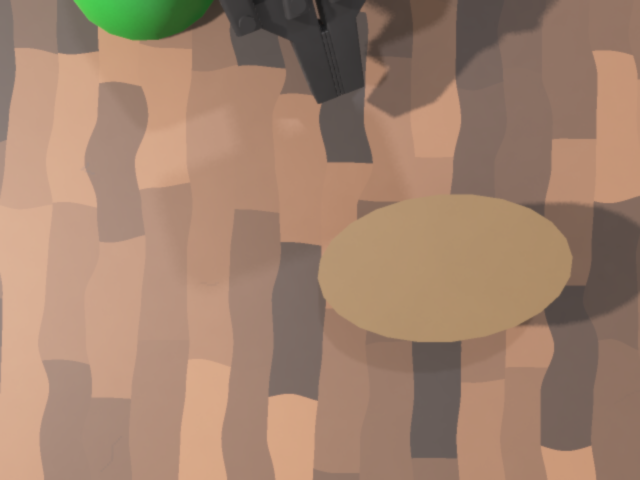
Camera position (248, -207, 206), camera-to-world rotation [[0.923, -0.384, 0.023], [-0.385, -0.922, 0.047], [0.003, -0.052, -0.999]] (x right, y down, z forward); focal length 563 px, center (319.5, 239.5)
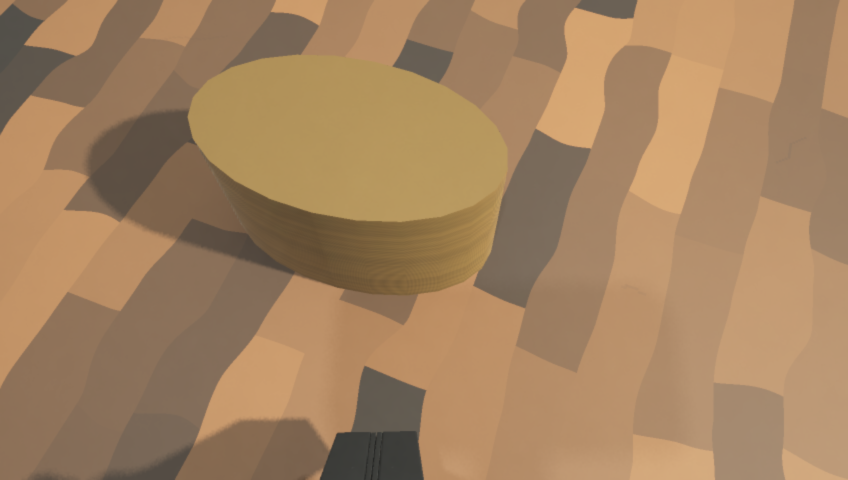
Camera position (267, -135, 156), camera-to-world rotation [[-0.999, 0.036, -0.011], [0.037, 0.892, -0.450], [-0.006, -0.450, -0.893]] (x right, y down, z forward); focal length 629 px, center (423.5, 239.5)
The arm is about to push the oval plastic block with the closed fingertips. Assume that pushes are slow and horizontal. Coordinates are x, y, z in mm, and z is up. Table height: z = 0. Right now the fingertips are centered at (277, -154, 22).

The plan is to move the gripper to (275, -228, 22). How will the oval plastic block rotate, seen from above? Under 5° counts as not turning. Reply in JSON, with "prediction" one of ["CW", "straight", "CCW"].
{"prediction": "CCW"}
